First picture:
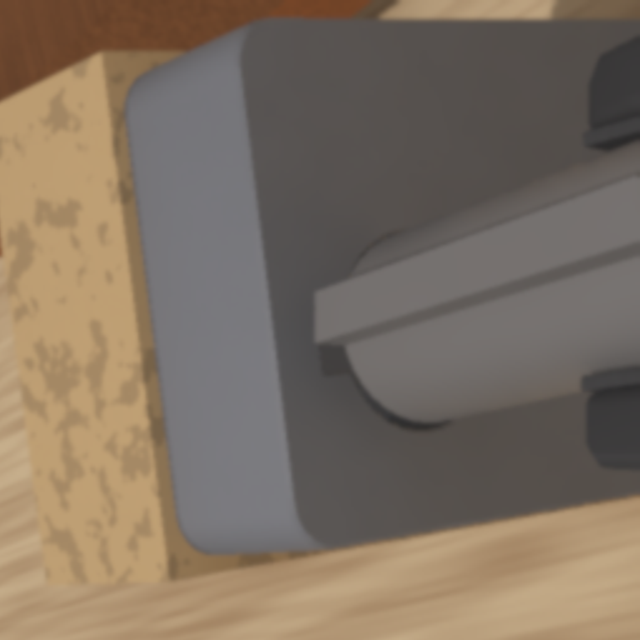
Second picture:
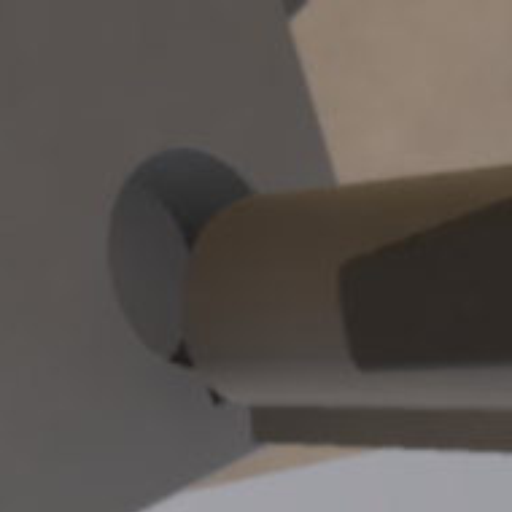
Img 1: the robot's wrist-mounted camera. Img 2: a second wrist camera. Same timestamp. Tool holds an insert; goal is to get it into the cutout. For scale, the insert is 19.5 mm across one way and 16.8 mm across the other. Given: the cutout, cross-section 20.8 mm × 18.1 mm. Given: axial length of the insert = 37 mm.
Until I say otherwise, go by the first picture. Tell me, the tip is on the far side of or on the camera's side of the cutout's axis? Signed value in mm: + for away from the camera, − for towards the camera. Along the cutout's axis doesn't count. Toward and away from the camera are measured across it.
-5

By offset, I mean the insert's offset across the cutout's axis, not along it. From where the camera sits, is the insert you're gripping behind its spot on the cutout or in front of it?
In front

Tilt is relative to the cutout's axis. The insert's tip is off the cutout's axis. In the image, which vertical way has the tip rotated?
Down

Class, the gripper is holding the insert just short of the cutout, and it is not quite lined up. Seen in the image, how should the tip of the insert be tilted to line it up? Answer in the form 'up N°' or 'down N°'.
up 3.7°

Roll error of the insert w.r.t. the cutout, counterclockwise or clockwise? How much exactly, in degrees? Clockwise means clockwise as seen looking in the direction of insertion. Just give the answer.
clockwise, 9.8°

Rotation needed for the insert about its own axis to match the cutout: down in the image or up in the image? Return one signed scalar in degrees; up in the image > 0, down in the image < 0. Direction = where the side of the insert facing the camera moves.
-9.8

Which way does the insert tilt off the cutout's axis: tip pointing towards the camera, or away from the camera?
away

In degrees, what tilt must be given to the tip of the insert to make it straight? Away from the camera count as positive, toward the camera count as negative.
-6.6°

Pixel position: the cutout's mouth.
[418, 330]

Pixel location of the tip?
[416, 328]

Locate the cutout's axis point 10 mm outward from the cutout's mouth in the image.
[506, 313]

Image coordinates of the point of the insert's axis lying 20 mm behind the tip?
[587, 277]

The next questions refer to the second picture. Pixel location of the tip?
[252, 302]

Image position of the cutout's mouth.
[195, 257]

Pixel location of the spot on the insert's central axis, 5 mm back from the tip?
[298, 299]

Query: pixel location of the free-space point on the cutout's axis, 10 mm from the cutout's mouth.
[287, 232]

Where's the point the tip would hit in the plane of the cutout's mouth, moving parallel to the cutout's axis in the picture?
[214, 311]

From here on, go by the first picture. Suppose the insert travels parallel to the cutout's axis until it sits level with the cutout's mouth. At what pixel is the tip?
[380, 336]
